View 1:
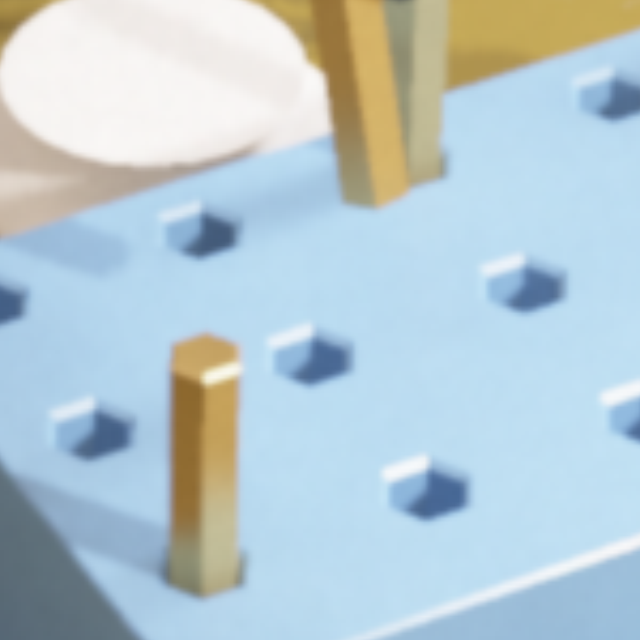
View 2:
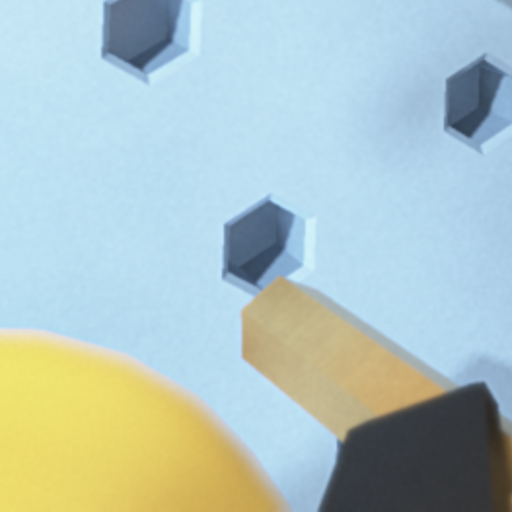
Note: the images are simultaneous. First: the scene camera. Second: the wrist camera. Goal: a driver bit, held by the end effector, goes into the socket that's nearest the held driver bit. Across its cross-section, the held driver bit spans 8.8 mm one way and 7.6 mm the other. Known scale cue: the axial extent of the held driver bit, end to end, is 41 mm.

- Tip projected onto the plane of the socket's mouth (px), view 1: (368, 357)
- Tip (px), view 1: (374, 192)
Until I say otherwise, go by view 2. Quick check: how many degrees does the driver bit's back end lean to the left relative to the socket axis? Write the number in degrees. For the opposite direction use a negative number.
-9
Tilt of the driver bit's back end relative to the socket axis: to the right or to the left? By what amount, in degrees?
Right, 9°
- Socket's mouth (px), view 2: (269, 247)
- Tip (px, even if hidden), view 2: (277, 321)
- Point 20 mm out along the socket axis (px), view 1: (313, 217)
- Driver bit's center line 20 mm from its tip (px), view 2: (392, 407)
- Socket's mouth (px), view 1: (310, 355)
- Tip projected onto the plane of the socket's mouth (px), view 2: (206, 252)
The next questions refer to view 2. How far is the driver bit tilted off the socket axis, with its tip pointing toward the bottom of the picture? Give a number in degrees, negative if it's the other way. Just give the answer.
-4
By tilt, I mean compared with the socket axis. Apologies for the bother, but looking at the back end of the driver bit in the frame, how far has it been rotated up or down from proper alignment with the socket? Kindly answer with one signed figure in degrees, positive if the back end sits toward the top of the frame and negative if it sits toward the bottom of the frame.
-4°
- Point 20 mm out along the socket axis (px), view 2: (334, 302)
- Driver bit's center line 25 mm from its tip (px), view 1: (346, 4)
